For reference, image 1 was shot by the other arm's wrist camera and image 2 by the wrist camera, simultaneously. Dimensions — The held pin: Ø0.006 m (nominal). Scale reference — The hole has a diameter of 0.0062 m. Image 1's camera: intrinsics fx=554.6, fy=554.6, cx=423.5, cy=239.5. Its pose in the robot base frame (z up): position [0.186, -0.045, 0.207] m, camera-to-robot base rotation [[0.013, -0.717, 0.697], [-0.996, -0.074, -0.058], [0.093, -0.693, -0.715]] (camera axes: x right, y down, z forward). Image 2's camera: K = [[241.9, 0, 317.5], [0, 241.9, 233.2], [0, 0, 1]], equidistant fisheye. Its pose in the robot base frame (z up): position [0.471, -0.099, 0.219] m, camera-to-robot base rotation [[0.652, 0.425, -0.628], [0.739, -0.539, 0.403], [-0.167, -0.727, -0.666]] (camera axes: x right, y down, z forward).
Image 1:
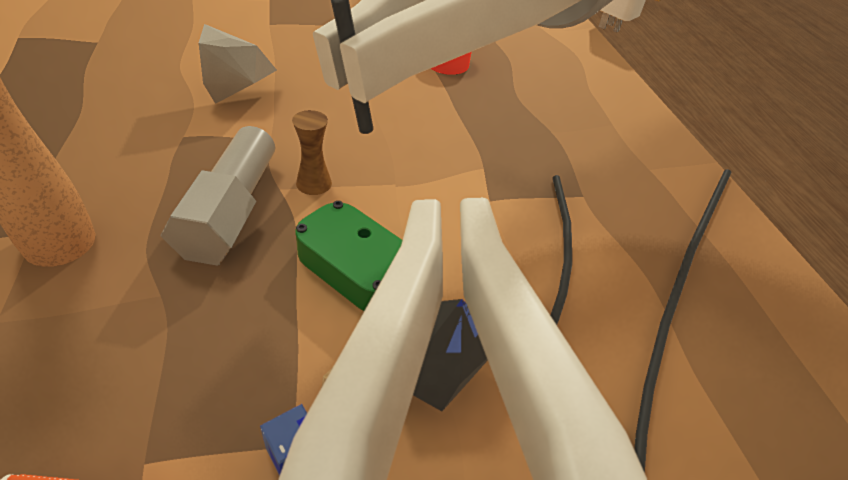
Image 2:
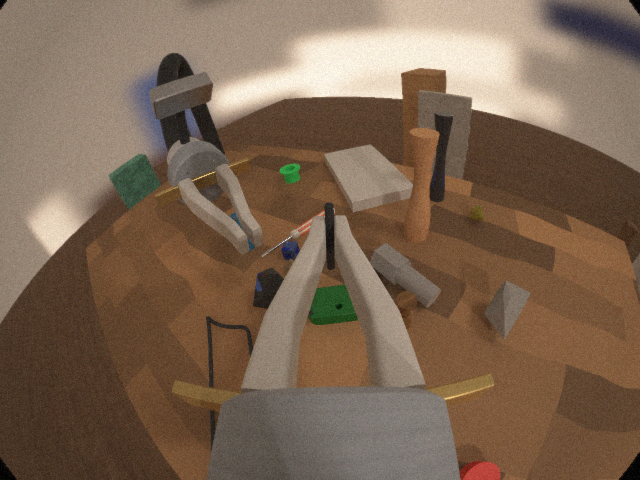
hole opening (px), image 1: [364, 232]
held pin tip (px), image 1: [366, 130]
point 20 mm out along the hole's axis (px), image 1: [364, 201]
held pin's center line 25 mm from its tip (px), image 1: [355, 75]
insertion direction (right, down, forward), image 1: [-0.09, 0.69, 0.72]
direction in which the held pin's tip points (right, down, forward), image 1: [0.09, 0.67, 0.74]
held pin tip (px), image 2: [330, 267]
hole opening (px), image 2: [338, 306]
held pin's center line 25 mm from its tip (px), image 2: [330, 241]
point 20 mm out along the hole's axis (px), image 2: [336, 294]
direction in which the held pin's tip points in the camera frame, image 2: [0.05, 0.83, 0.56]
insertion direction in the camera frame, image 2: [0.17, 0.73, 0.67]
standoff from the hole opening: 59.0 mm
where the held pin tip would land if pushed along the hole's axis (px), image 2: [338, 305]
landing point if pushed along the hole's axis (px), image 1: [364, 232]
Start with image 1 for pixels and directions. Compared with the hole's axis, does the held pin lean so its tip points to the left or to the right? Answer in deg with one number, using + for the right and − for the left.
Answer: 11
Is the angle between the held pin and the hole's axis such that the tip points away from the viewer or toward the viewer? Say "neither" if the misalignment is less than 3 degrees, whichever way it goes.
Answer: neither
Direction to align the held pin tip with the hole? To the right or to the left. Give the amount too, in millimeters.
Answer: 0.1 mm right
